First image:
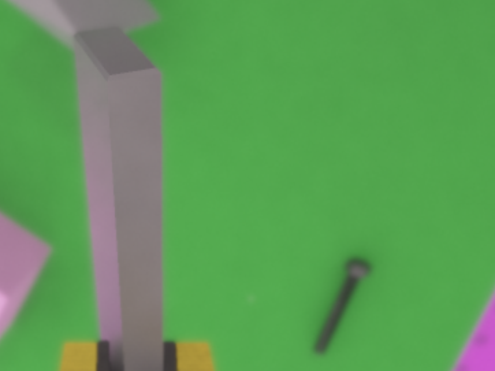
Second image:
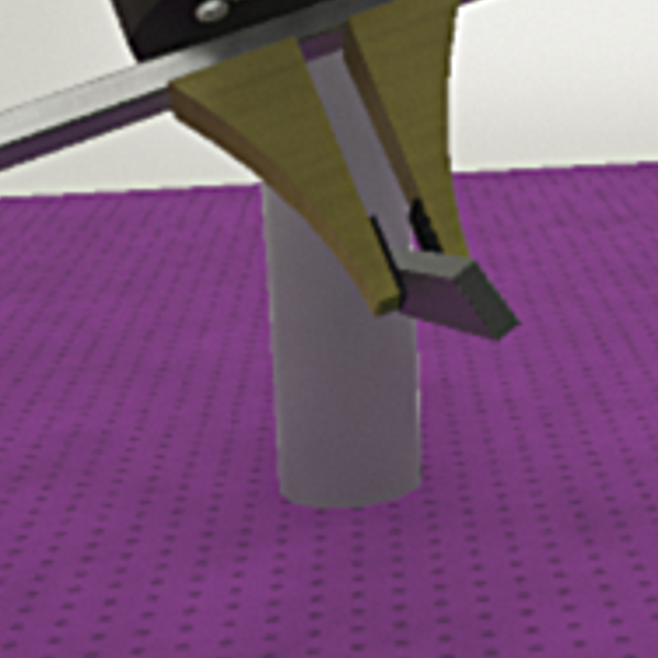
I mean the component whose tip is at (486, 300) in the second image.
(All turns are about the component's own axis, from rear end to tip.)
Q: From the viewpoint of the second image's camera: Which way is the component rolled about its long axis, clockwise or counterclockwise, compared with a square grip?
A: Counterclockwise
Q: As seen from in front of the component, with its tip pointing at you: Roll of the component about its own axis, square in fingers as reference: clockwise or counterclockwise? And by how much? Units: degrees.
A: Counterclockwise, 16 degrees
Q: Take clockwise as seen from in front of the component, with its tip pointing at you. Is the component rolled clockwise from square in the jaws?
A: No
